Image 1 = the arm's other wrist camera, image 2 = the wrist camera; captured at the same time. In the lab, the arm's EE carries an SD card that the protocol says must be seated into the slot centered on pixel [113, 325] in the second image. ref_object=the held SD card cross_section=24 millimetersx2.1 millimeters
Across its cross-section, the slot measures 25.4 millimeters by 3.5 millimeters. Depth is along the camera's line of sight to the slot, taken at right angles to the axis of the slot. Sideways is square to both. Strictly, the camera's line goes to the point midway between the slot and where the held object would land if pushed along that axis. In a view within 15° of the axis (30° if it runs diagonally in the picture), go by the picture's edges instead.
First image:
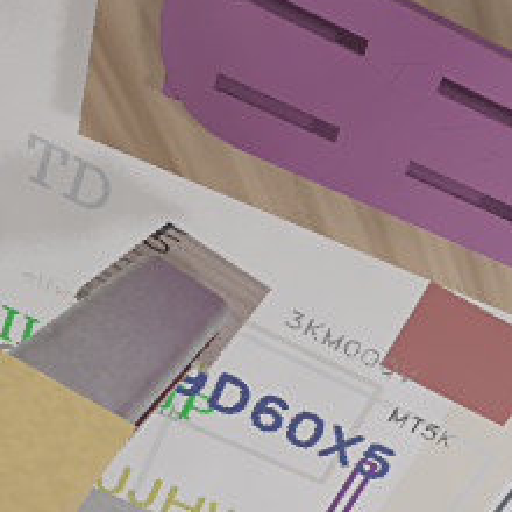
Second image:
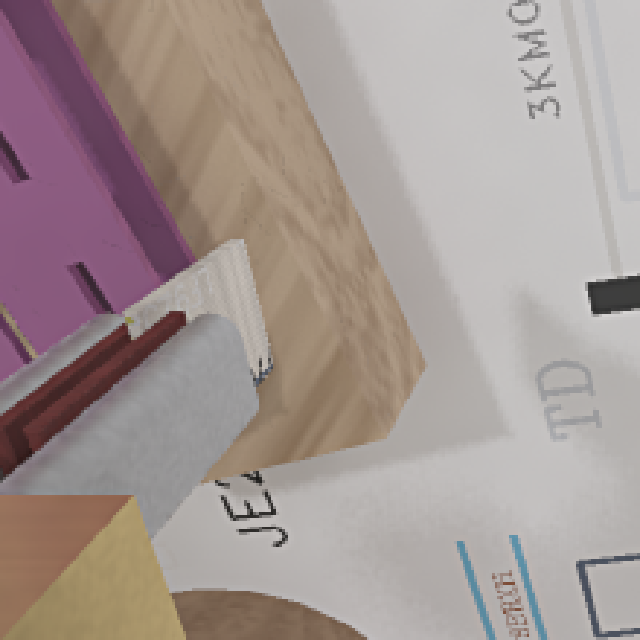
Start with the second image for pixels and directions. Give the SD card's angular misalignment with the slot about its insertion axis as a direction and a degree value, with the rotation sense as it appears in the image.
clockwise 15 deg

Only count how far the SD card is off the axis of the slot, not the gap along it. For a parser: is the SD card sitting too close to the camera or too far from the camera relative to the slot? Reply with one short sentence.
It is too close to the camera.

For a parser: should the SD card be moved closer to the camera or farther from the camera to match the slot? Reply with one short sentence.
It should be moved farther from the camera.
